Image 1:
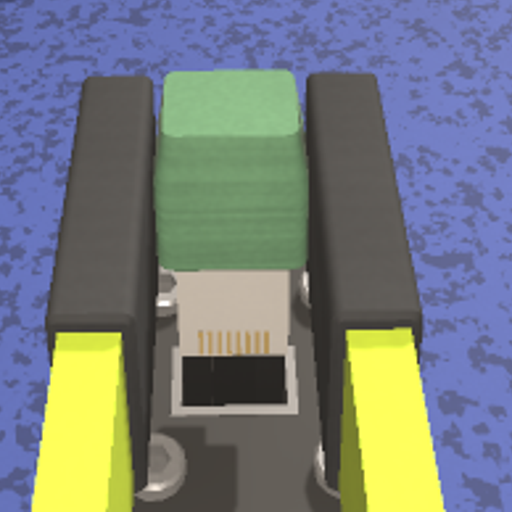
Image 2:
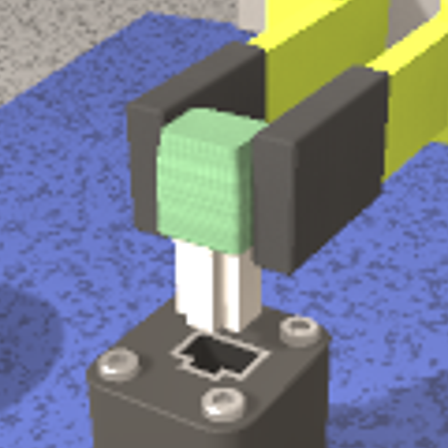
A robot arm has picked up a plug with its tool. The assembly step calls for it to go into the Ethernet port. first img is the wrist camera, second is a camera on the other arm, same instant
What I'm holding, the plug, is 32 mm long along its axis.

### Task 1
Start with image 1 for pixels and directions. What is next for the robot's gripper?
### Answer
It's lined up and straight, so push it straight in.
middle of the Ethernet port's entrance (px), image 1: (234, 379)
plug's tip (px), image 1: (233, 332)
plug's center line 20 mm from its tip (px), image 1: (231, 195)
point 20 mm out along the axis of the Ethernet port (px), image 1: (231, 250)
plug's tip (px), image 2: (219, 313)
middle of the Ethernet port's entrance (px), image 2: (220, 353)
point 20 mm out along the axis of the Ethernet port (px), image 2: (217, 247)
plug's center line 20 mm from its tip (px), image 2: (216, 201)
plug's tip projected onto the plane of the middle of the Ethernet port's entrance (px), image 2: (220, 353)
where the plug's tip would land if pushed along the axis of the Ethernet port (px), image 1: (234, 380)
